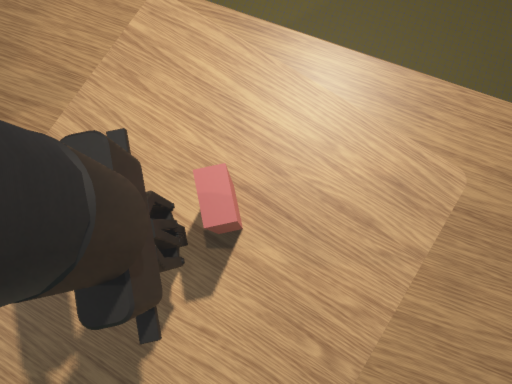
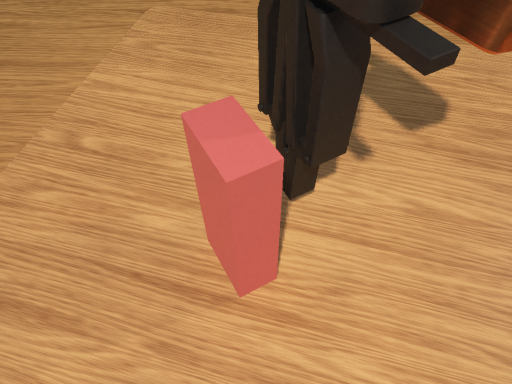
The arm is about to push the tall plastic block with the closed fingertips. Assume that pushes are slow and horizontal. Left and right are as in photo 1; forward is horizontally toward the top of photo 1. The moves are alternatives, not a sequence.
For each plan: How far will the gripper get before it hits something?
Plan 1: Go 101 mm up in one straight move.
All the way
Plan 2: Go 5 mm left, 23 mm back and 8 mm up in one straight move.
All the way
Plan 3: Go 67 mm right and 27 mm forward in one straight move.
About 25 mm
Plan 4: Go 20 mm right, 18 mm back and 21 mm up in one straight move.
All the way
